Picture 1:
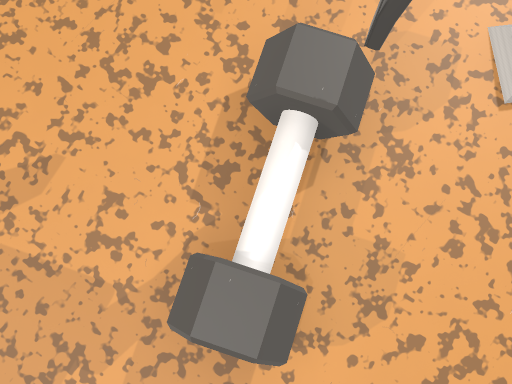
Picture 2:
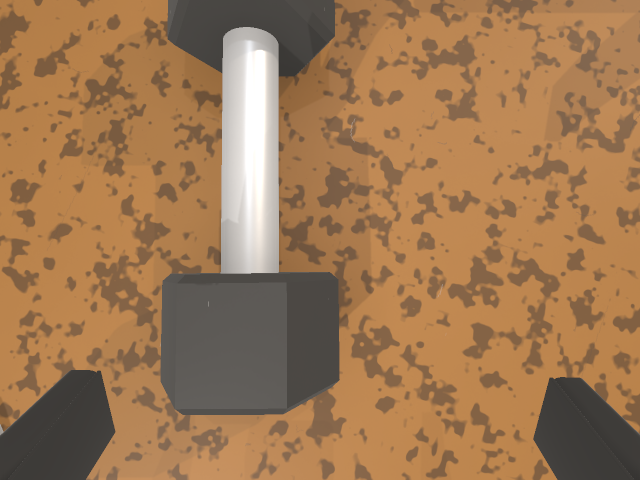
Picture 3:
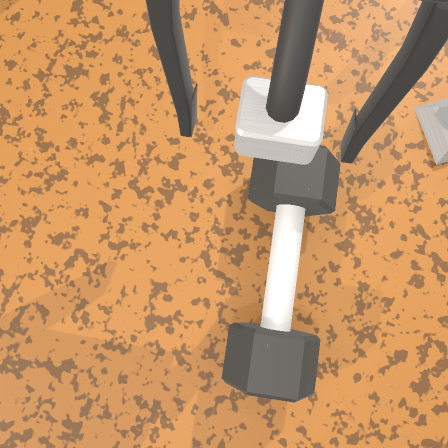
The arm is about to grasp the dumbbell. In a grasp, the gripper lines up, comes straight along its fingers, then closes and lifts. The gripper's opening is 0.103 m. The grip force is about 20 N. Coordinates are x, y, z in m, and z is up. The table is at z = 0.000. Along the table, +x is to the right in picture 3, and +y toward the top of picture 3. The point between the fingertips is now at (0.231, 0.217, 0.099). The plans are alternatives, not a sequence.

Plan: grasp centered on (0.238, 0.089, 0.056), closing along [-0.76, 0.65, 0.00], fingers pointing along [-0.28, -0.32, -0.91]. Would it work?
No.

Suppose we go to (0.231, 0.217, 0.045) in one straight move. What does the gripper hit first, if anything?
The dumbbell
